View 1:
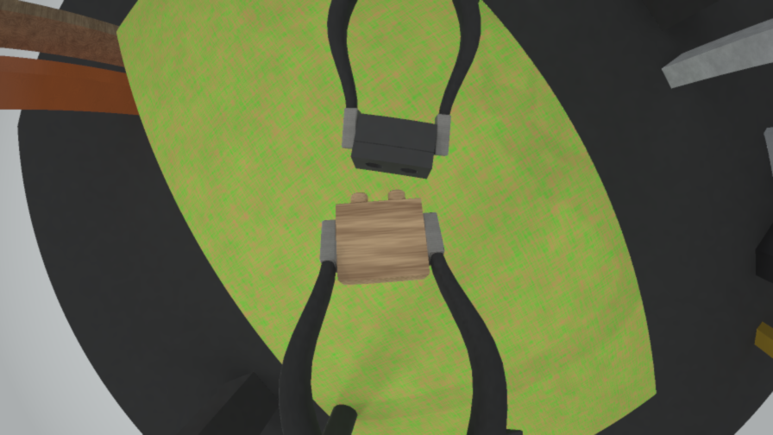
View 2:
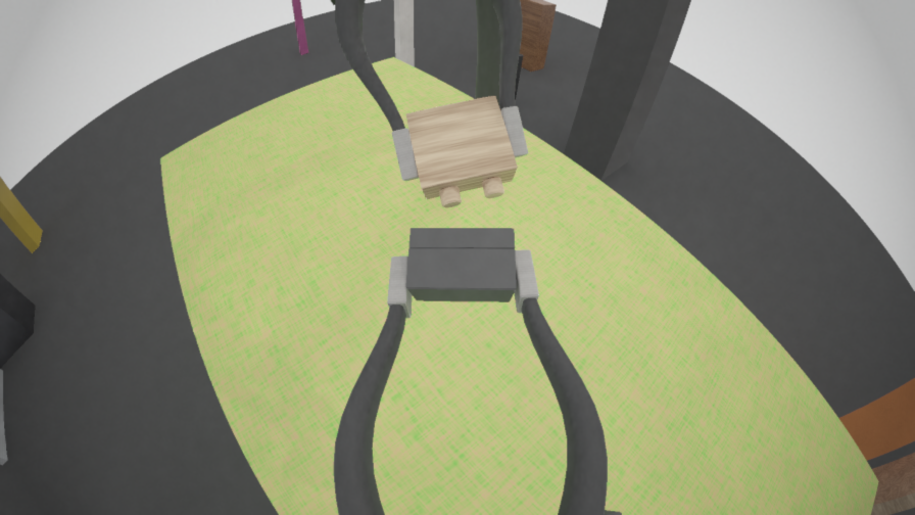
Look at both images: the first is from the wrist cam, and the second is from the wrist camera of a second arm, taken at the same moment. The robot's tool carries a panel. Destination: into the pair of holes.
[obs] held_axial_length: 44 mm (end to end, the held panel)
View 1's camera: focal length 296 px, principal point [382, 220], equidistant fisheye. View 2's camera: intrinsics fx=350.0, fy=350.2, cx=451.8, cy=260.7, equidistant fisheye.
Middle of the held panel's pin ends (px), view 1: [377, 193]
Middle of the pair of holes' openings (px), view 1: [391, 168]
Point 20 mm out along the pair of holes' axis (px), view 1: [385, 204]
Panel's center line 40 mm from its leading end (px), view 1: [383, 272]
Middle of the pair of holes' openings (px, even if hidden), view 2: [462, 238]
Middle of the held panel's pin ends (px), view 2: [473, 200]
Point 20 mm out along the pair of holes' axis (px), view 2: [463, 197]
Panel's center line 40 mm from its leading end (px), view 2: [453, 119]
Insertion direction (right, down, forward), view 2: [-0.03, 0.95, -0.32]
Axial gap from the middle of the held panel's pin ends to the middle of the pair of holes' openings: 15.8 mm
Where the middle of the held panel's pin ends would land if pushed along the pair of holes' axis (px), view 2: [473, 234]
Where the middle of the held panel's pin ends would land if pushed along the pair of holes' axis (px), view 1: [382, 164]
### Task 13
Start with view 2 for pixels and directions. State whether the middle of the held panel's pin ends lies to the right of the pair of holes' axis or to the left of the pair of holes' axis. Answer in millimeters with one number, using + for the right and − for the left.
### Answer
4.4
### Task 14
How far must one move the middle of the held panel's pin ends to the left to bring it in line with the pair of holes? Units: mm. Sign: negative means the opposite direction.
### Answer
4.4
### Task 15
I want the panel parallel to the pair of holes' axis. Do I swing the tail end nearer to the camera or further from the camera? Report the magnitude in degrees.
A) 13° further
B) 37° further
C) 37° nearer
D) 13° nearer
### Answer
A
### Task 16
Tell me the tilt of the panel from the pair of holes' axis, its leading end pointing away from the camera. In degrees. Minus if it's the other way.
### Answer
13
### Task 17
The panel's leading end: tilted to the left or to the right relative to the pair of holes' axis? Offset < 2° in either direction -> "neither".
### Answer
Right
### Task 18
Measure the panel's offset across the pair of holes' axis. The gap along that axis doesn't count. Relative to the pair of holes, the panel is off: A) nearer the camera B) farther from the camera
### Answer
A
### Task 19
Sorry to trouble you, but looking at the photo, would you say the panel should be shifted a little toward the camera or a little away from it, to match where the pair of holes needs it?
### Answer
away
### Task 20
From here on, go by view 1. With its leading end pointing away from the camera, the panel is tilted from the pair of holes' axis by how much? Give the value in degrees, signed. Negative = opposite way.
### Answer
14
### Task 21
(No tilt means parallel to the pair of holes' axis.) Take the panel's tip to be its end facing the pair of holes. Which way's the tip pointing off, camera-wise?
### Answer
Away from the camera.
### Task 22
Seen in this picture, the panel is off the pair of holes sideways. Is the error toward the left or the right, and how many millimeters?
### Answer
Toward the left, 4.8 mm
